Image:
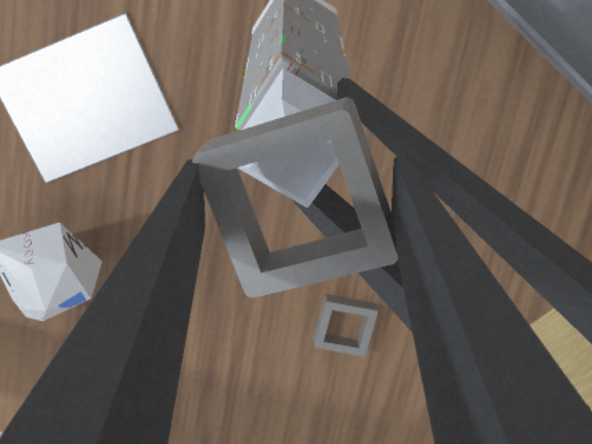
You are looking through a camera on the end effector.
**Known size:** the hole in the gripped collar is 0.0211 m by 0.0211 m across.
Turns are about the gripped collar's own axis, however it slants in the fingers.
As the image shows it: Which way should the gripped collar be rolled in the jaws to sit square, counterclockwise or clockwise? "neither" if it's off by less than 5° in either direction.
clockwise

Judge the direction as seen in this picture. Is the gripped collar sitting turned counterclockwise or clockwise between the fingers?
counterclockwise

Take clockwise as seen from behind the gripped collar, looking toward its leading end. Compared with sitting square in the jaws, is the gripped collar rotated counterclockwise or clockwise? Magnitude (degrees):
19° counterclockwise
